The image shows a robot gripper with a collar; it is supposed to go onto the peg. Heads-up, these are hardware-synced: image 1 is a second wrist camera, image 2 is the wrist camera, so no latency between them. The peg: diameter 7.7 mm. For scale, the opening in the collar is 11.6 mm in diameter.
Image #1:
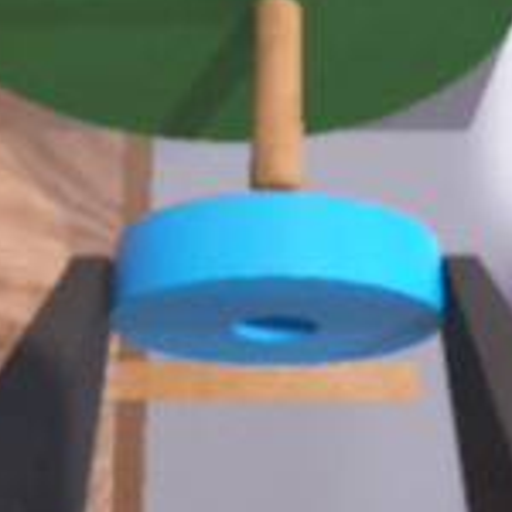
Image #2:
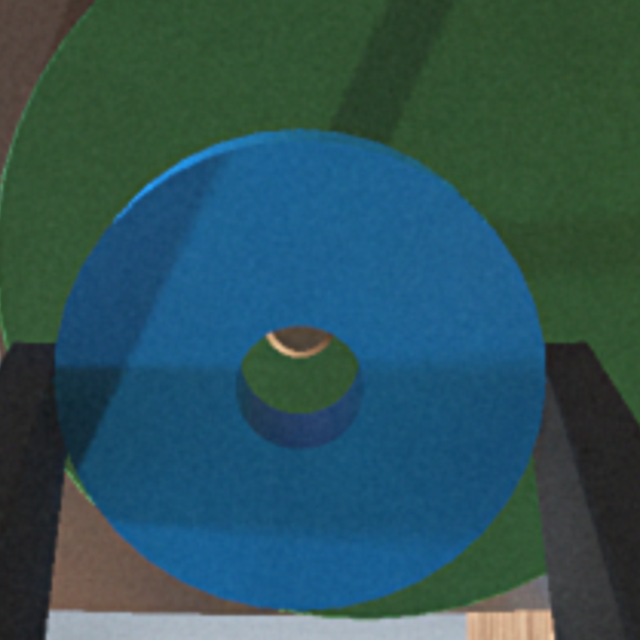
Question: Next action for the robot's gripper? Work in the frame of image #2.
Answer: It's lined up and straight, so guide it straight on.
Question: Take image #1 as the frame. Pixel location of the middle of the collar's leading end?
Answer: (275, 255)
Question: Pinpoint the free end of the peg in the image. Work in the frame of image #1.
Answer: (275, 191)
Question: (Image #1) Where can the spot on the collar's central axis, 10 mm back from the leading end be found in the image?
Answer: (275, 325)
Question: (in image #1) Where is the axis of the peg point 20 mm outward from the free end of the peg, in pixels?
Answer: (275, 326)
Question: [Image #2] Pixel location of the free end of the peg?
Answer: (300, 324)
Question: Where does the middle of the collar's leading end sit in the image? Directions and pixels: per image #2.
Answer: (299, 357)
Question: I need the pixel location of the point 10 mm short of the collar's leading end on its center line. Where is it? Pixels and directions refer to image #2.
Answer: (300, 387)
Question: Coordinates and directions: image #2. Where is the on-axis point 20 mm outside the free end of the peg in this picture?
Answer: (300, 377)
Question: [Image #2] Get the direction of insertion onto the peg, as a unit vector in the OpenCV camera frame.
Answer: [0.00, -0.15, 0.99]
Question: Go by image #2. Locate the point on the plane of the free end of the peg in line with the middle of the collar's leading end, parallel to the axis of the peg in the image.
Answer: (299, 331)
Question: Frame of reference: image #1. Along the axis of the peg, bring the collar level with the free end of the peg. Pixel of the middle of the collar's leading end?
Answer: (275, 189)
